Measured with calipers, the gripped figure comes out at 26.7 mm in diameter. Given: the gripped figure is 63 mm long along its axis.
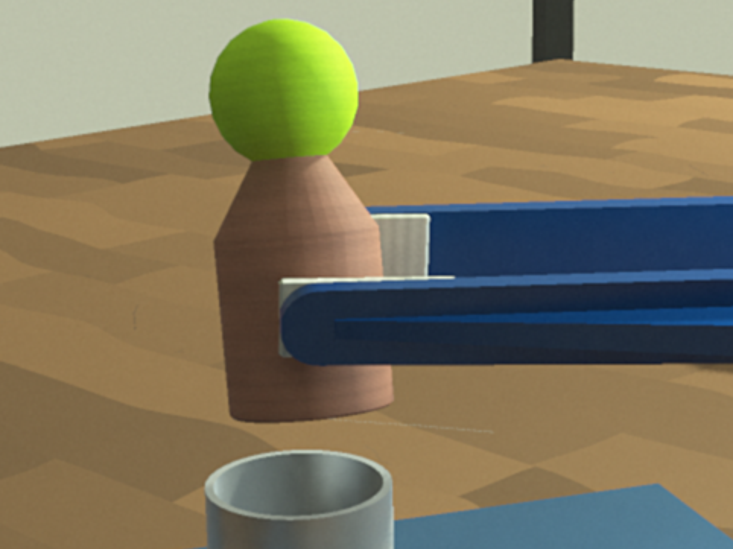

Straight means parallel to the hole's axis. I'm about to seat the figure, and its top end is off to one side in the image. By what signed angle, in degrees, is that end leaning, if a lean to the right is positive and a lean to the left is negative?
-4°

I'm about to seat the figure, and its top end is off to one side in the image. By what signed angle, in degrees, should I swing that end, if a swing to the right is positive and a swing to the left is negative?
4°

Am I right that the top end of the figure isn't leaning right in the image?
Yes

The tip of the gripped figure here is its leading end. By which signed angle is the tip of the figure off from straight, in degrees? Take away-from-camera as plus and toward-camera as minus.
-11°

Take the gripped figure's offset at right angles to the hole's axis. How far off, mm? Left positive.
-2.5 mm

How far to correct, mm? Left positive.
2.5 mm

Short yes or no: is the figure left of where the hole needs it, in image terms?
No

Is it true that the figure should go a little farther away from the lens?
Yes

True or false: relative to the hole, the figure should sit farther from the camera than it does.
True
